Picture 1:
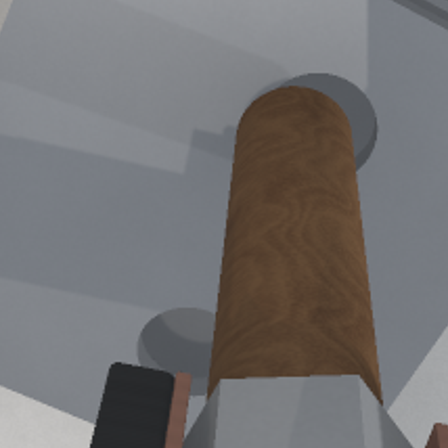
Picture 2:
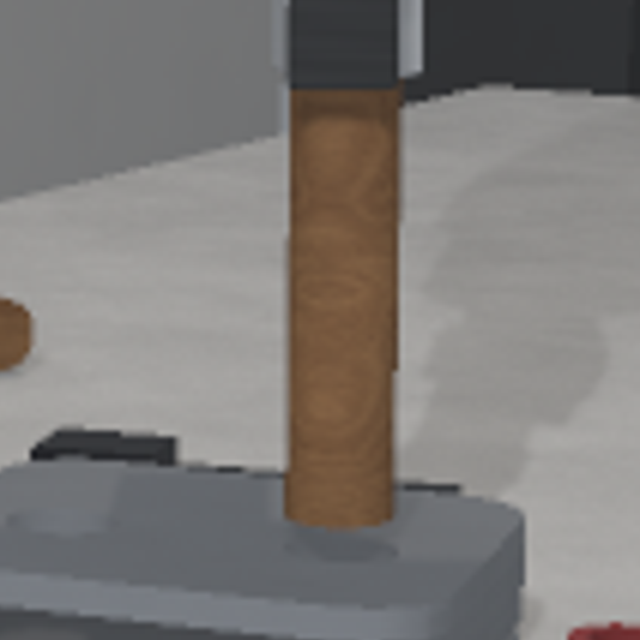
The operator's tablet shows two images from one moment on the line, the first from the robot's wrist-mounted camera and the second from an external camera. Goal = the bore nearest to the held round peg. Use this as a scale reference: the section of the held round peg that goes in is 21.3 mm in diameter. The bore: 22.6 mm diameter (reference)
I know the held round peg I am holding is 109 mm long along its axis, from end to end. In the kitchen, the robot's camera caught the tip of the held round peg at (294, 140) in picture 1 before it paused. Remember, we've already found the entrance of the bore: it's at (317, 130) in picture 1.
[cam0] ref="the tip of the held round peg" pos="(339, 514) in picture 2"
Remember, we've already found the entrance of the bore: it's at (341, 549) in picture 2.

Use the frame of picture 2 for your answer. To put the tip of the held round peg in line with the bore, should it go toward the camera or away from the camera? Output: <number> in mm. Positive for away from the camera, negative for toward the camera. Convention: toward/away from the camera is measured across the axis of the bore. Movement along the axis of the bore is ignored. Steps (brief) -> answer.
Picture 2: tip at (339, 514), bore at (341, 549)
Picture 1: tip at (294, 140), bore at (317, 130)
Let g be the gap along the axis, d the offset away from picture 2's camera, and s the offset to the right in picture 2
s ≈ -0.7 mm
In picture 2 it looks 6.8 mm out along the axis: 0.97 g + 0.23 d = 6.8
In picture 1 it looks -4.3 mm across the axis (right is positive): -0.96 d + 0.26 s = -4.3
Solving: g = 6.0 mm, d = 4.3 mm
Final answer: -4.3
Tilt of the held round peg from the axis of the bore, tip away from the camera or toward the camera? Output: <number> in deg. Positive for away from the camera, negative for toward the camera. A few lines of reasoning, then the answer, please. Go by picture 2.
If it were straight, the held round peg would be seen about 77° from end-on
It's seen about 76° from end-on
Its tail end leans 77 - 76 = 1° toward the camera, so its tip points away from the camera
Final answer: 1
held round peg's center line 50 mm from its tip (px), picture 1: (294, 287)
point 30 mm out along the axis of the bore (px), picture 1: (318, 199)
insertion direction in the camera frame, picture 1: [0.03, -0.48, 0.88]
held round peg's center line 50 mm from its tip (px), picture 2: (343, 263)
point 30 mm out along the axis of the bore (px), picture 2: (348, 398)
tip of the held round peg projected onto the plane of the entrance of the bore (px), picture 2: (337, 544)
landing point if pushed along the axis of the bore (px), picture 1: (294, 128)
